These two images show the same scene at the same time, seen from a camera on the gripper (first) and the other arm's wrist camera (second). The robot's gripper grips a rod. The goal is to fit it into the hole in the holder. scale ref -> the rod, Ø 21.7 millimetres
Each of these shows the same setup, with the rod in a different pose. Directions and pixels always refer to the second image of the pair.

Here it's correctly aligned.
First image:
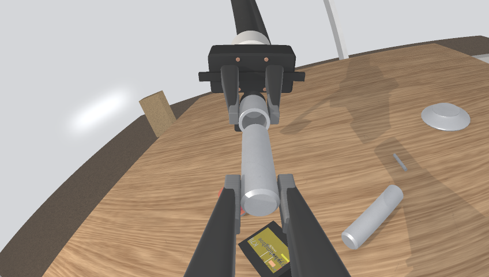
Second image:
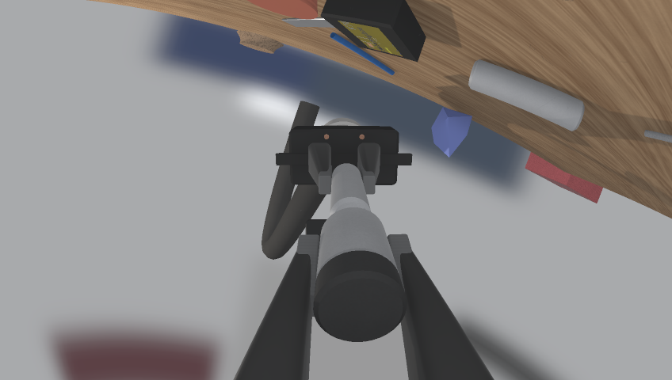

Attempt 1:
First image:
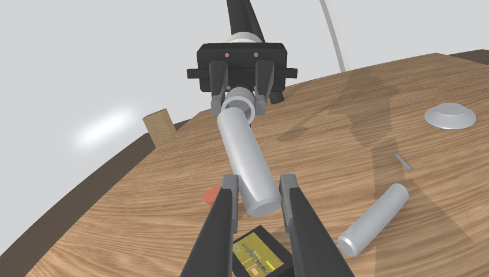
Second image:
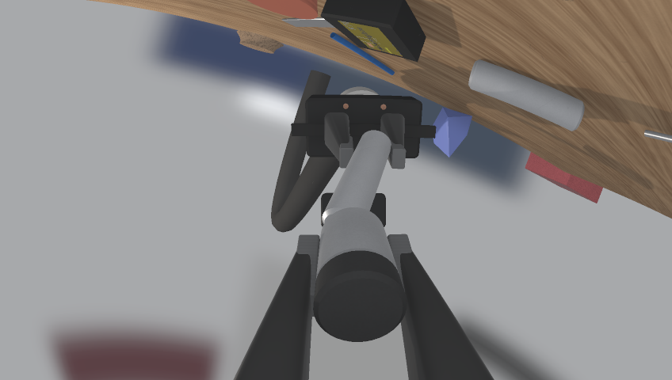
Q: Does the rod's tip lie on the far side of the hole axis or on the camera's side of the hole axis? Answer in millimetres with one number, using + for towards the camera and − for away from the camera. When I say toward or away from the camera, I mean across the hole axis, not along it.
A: -1.9

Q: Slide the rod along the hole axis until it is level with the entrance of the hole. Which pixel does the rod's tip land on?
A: (341, 241)

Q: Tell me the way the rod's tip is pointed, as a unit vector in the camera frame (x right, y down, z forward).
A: [-0.31, 0.63, -0.71]

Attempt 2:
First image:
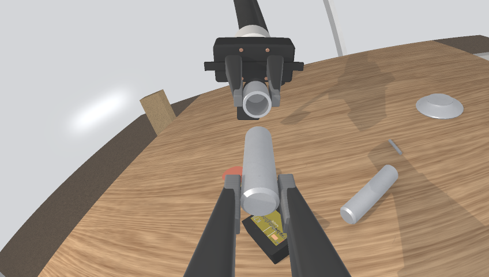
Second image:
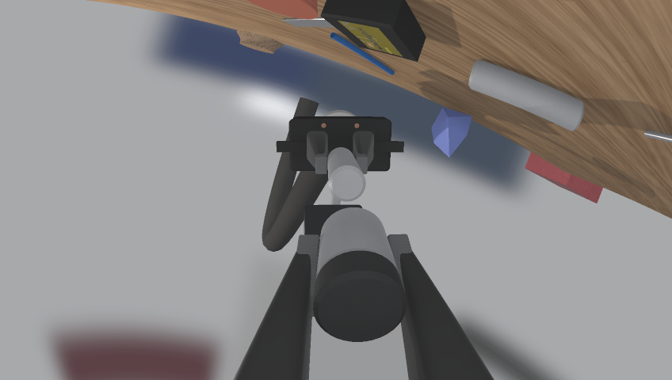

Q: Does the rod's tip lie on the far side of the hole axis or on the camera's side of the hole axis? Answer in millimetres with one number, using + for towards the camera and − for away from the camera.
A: 10.7

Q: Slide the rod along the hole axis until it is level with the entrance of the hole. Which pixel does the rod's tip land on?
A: (351, 215)

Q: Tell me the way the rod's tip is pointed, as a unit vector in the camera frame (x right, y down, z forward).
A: [0.03, 0.27, -0.96]

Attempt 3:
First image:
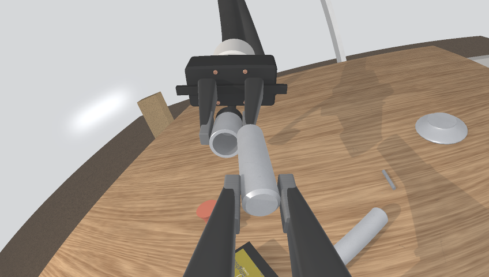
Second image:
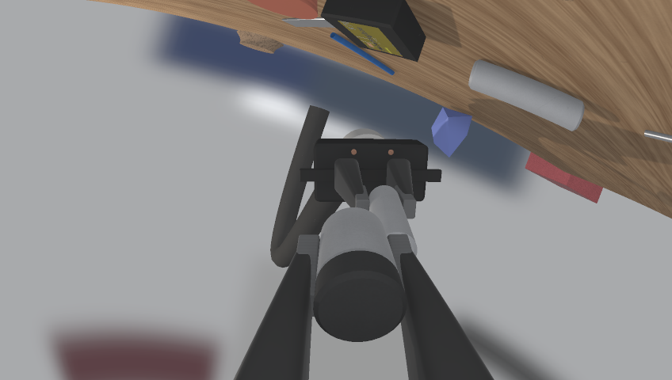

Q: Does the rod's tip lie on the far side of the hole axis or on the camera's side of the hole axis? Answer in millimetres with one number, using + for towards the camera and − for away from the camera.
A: -15.9

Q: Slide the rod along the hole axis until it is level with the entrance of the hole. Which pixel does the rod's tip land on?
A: (396, 257)

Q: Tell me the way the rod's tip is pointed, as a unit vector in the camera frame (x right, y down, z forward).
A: [-0.07, 0.30, -0.95]
